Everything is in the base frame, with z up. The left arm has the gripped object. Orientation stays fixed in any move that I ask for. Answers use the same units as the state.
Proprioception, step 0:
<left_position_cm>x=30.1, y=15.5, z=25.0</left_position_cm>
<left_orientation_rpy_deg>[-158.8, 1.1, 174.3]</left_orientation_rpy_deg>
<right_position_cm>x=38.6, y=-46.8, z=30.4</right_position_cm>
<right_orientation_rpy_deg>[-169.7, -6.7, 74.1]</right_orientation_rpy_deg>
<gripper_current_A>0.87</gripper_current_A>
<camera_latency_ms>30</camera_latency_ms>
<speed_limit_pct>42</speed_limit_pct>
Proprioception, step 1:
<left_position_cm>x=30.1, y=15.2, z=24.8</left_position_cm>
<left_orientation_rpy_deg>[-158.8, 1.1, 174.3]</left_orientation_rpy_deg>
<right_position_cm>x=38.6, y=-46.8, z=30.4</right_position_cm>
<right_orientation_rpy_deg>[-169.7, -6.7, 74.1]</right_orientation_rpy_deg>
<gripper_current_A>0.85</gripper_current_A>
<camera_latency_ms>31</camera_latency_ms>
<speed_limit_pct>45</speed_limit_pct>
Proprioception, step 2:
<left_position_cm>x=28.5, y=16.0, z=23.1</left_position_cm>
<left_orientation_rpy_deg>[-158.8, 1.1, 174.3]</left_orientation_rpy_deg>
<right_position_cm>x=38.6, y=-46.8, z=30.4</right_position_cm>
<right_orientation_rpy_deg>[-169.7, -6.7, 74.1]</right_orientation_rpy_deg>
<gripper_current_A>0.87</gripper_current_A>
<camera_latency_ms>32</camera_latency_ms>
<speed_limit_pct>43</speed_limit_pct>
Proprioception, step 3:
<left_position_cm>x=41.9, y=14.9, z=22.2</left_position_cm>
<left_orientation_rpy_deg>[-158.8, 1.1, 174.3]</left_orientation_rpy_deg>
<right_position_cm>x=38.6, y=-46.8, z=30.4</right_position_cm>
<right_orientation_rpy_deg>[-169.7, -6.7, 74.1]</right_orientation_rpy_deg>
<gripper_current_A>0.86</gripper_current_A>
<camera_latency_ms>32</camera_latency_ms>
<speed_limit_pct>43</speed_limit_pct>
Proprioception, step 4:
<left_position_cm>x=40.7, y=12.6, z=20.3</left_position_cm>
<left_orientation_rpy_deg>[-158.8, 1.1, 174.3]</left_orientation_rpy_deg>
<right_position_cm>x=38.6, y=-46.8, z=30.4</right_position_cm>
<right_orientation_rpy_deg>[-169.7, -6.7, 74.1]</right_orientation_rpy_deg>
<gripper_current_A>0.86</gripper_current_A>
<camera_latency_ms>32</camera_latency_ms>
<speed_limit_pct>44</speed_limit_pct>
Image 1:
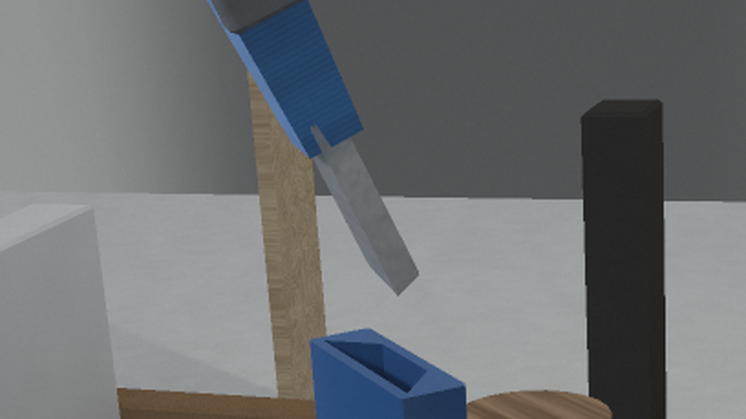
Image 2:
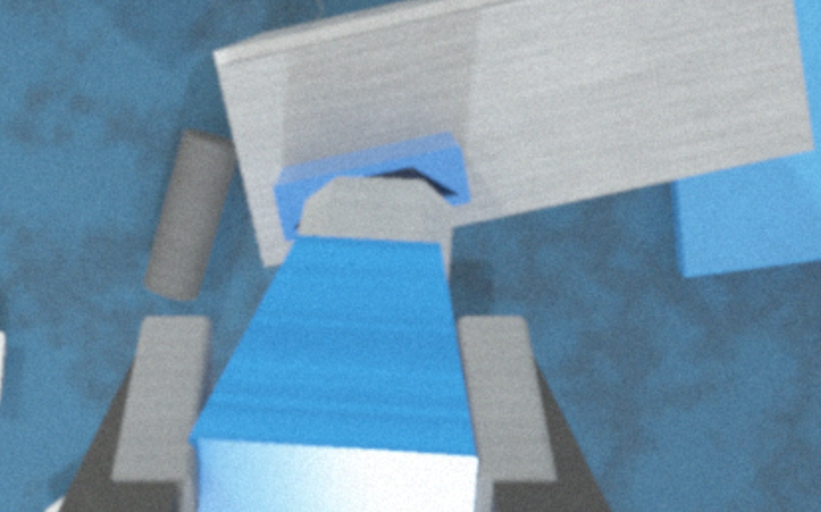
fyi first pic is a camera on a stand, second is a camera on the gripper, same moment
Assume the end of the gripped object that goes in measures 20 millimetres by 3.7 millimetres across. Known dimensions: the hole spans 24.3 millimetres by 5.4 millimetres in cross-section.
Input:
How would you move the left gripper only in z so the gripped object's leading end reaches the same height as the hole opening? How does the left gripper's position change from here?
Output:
x=0.0, y=0.0, z=-1.1
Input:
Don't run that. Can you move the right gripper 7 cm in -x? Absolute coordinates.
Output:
x=31.6, y=-46.8, z=30.4
